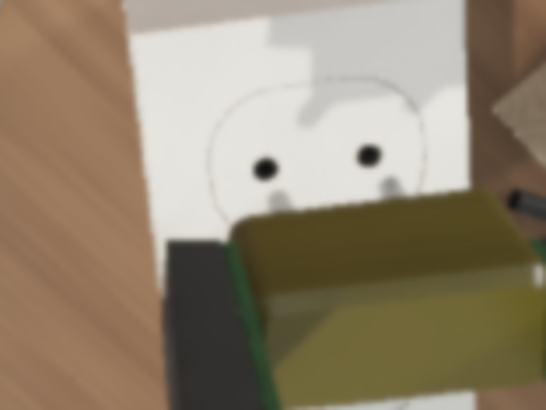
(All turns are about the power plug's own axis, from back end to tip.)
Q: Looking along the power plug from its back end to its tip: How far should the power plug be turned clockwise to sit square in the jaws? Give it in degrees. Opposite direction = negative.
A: 7.9

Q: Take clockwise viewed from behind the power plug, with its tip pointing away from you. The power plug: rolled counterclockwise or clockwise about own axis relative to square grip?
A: Counterclockwise

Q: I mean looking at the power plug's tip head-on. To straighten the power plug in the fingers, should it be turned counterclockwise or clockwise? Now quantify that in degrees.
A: Counterclockwise, 7.9°
